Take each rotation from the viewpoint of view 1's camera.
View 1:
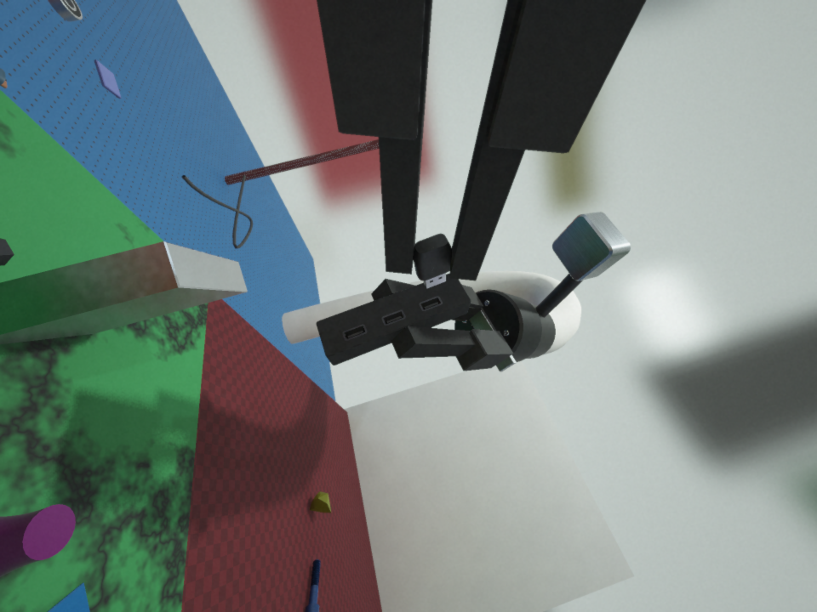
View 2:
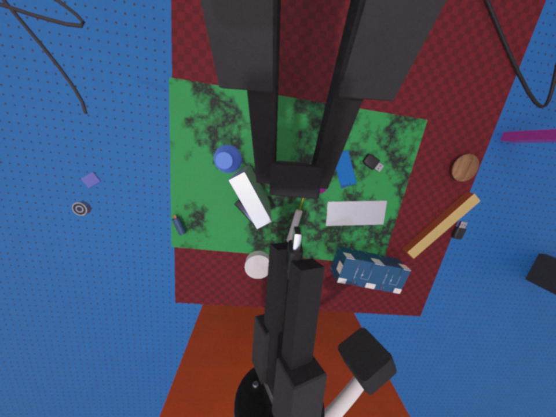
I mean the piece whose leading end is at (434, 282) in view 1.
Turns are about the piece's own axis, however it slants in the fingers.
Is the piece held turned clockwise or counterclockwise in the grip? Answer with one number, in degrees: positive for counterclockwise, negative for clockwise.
26.4
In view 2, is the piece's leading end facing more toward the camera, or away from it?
toward
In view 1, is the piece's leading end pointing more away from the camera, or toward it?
away
